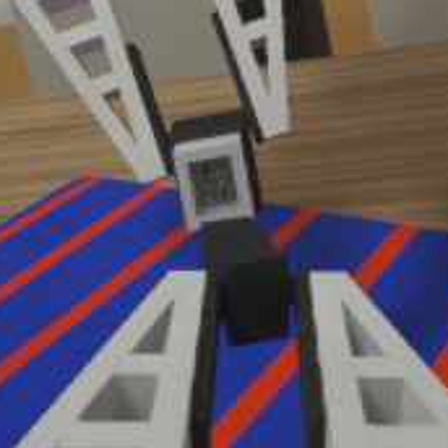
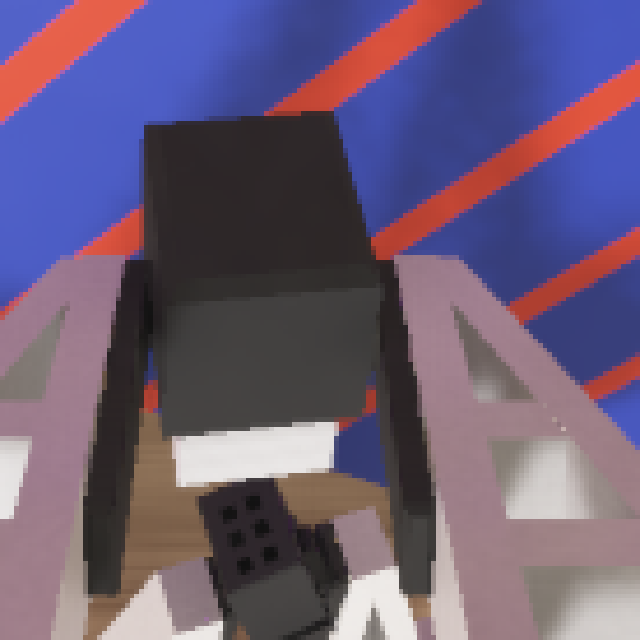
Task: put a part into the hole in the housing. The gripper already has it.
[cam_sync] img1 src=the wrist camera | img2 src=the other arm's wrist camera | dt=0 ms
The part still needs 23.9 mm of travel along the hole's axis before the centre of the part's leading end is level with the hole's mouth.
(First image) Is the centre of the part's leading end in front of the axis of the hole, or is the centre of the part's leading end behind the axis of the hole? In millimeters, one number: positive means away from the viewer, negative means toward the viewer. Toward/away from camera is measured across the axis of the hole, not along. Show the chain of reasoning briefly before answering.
The first image: tip at (226, 249), hole at (213, 186)
The second image: tip at (247, 529), hole at (241, 398)
Let g be the gap along the axis, d the offset away from the first image's camera, and s the offset to the right in the first image
s ≈ 2.9 mm
In the first image it looks 8.7 mm out along the axis: 0.28 g + 0.96 d - 0.03 s = 8.7
In the second image it looks 11.2 mm out along the axis: 0.59 g - 0.72 d - 0.38 s = 11.2
Solving: g = 23.6 mm, d = 2.3 mm
Answer: 2.3
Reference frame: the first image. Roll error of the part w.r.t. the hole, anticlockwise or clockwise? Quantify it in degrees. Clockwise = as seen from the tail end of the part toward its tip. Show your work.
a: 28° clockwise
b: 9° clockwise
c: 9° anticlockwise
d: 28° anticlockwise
Across its tip, its midline runs from (201, 253) to (250, 246)
Matched to the hole, that would run from (201, 257) to (250, 242)
So it's rolled about 9° clockwise
Answer: b
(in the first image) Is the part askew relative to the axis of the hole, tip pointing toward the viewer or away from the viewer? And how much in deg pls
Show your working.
Tip at (226, 249)
10 mm back along its center line: (246, 281)
If it were straight, that would be at (224, 276)
The difference has a component of 4.1 px away from the viewer
At about 7.28 px/mm, that's 4.1 / 7.28 = 0.6 mm
Its tail end leans asin(0.6 / 10) = 3° that way, so its tip points toward the viewer
Answer: 3° toward
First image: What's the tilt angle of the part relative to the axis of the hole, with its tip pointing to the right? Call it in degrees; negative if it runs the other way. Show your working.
Tip at (226, 249)
10 mm back along its center line: (246, 281)
If it were straight, that would be at (224, 276)
The difference has a component of 22.2 px to the right
At about 7.49 px/mm, that's 22.2 / 7.49 = 3.0 mm
Its tail end leans asin(3.0 / 10) = 17° that way, so its tip points to the left
Answer: -17
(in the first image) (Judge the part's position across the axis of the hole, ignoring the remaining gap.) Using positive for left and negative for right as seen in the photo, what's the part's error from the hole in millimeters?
-2.9 mm
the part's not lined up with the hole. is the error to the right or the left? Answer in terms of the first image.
to the right
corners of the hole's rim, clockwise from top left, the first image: (186, 162), (230, 154), (240, 210), (196, 218)
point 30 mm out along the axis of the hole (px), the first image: (205, 247)
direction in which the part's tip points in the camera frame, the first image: [-0.29, -0.15, 0.95]
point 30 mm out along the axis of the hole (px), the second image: (226, 600)
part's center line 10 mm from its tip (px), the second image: (268, 570)
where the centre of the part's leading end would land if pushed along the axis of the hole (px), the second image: (261, 365)
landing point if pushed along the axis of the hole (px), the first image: (228, 200)
